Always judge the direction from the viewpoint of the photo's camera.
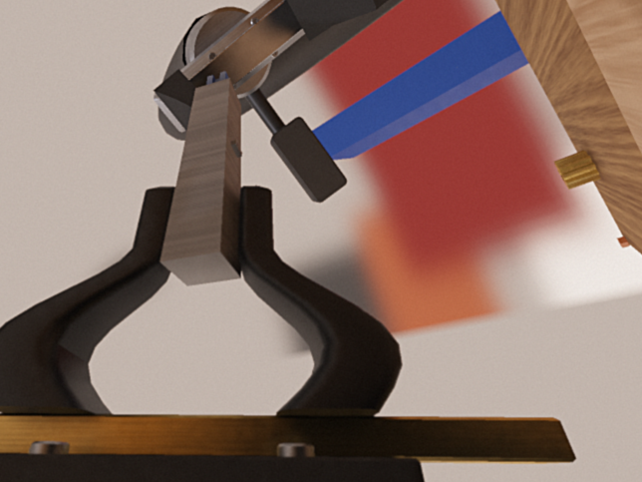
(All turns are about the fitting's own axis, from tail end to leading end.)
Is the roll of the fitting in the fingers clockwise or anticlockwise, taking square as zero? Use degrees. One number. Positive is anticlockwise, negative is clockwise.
17
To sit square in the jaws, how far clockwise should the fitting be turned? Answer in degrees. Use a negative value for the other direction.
17
